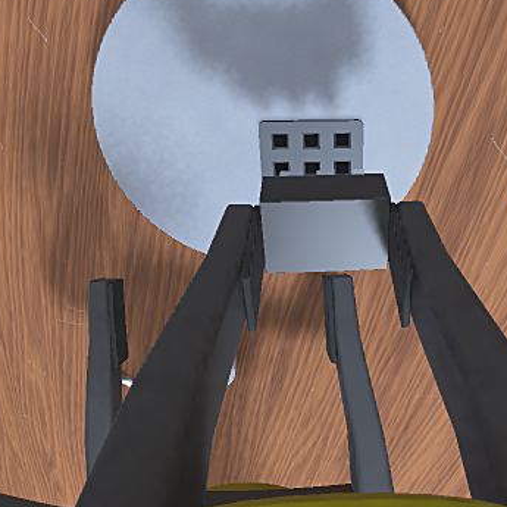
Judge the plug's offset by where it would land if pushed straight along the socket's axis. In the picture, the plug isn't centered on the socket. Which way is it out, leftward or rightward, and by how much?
Rightward, 4.1 mm
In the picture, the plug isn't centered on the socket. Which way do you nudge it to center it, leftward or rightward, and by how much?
Leftward, 4.1 mm
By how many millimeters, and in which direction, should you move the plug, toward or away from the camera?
1.6 mm away from the camera
